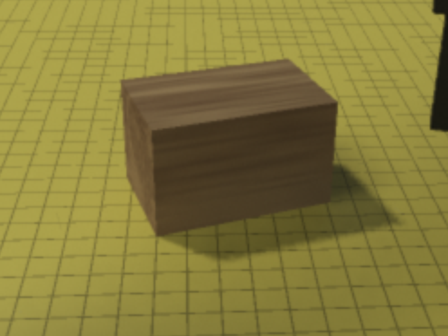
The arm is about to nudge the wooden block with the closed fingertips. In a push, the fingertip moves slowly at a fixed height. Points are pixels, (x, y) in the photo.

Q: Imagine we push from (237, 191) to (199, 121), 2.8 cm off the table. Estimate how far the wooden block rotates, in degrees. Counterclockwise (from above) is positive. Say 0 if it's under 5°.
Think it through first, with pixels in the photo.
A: In the photo, it goes mostly up.
The center of mass is at (226, 142). Projected to the push's height, it's at (226, 121).
The push's line passes left of the center of mass.
Pushing up, left of the center of mass, turns it clockwise.
Answer: -33
